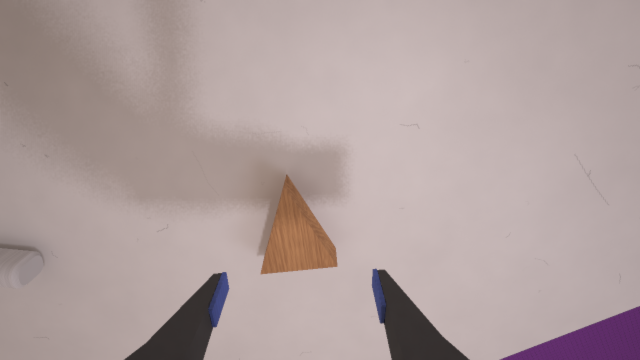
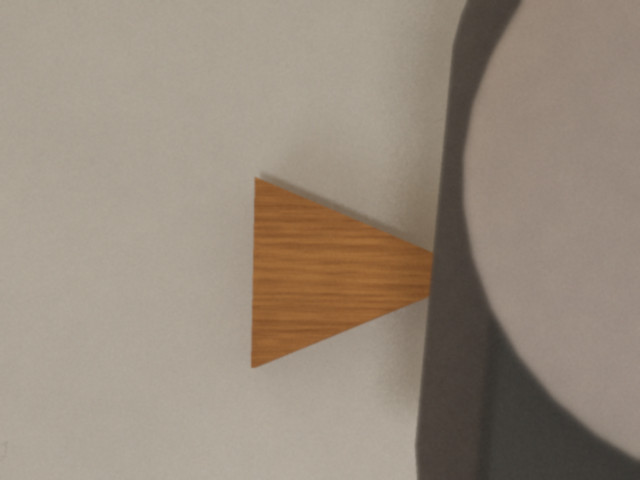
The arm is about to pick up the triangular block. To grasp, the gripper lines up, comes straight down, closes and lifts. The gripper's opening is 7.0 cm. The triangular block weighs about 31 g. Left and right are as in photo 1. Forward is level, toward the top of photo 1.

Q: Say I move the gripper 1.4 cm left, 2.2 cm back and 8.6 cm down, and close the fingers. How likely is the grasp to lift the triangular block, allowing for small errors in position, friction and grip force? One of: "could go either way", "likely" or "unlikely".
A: likely
